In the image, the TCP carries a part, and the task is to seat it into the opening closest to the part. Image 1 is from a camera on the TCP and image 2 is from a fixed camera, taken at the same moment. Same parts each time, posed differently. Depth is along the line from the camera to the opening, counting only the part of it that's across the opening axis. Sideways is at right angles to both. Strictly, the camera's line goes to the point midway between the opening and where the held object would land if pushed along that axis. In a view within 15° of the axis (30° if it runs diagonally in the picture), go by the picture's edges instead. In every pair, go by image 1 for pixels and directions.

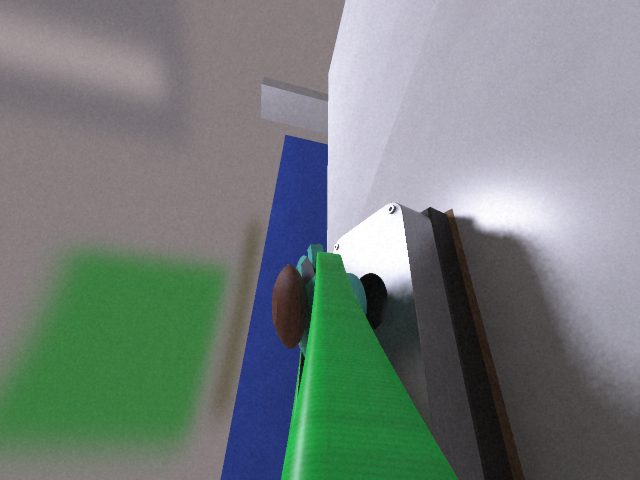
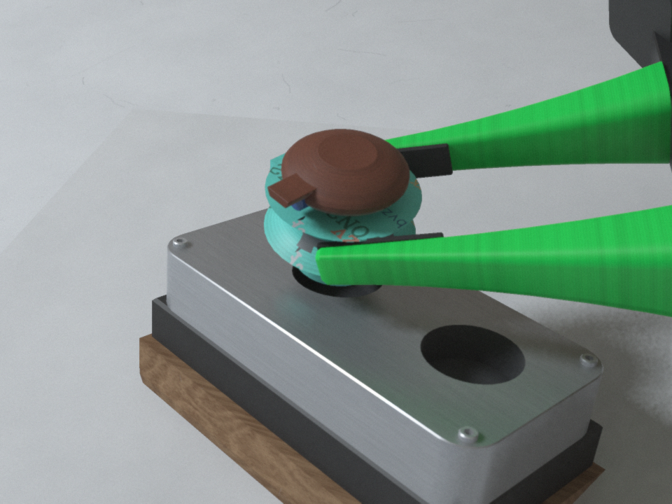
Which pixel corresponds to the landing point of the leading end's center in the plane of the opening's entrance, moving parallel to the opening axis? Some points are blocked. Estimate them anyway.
(364, 303)
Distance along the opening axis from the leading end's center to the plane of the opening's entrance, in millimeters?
6.9 mm

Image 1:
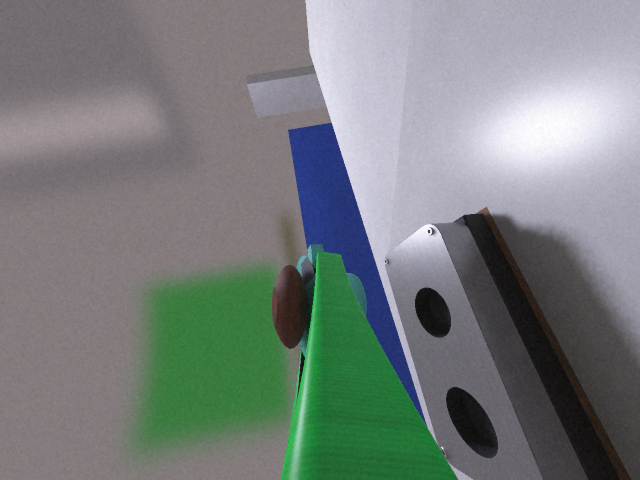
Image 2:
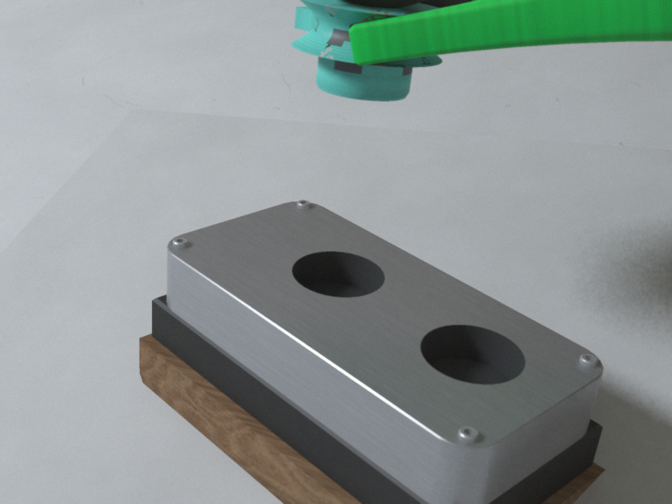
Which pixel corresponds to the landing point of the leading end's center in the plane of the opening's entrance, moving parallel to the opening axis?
(439, 287)
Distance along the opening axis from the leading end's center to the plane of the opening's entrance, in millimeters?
49.7 mm

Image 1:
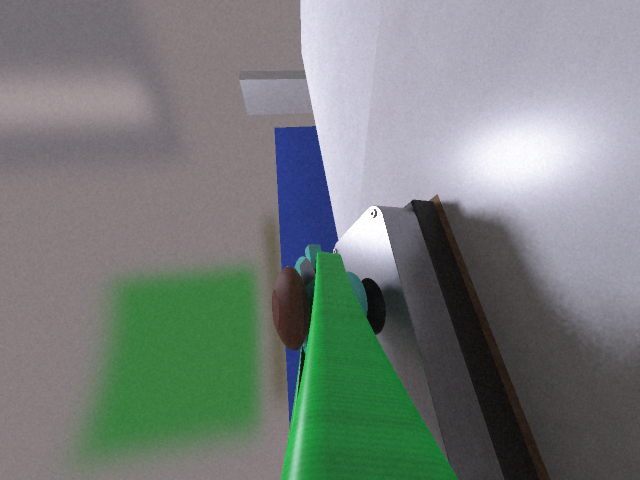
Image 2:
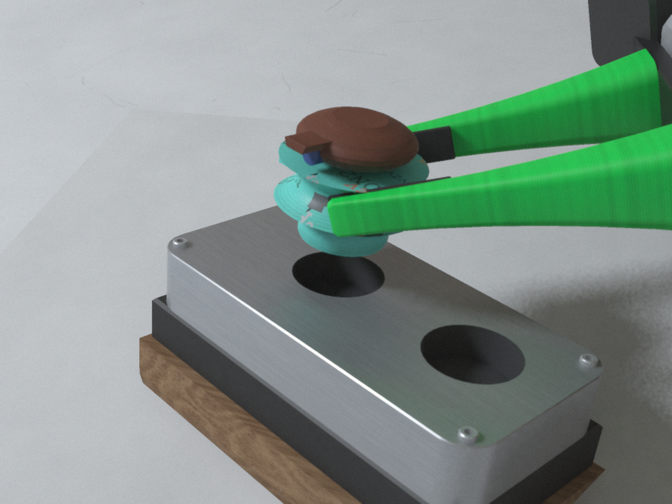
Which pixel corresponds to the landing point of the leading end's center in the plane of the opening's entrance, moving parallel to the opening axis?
(371, 297)
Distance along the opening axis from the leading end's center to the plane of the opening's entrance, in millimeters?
10.2 mm

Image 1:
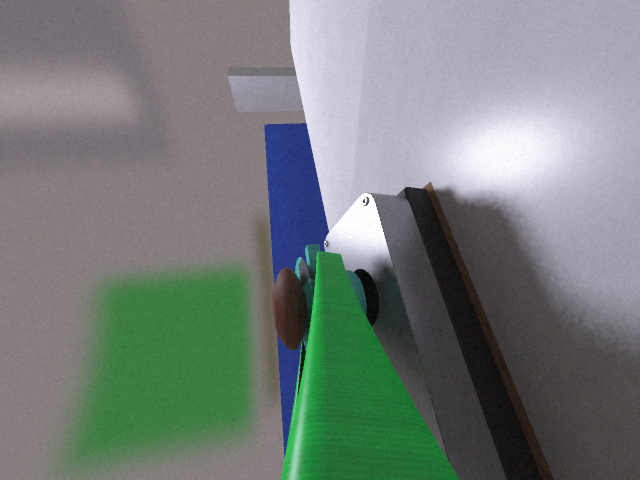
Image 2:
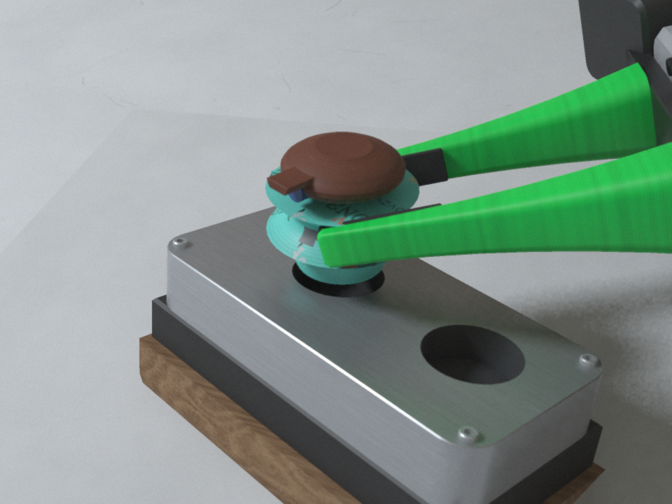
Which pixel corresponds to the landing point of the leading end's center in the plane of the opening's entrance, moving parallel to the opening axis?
(362, 297)
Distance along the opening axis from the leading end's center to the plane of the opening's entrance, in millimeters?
4.5 mm

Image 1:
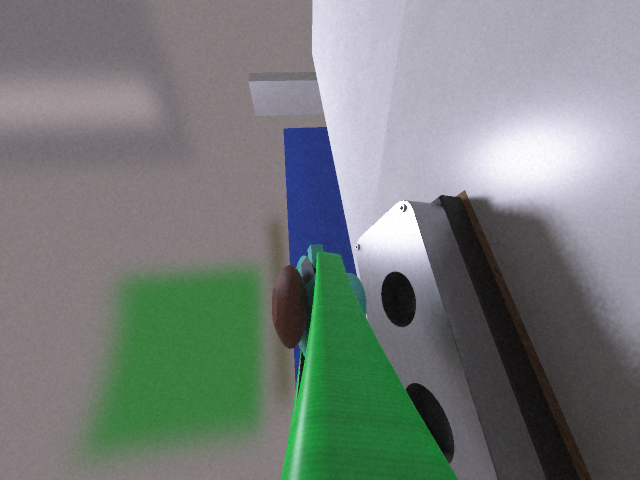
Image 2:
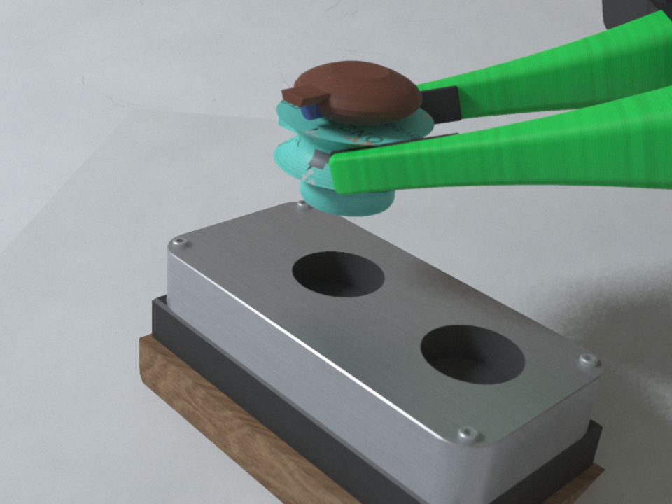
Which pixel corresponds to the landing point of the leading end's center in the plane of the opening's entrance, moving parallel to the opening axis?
(396, 298)
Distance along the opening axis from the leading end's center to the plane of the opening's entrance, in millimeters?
24.4 mm
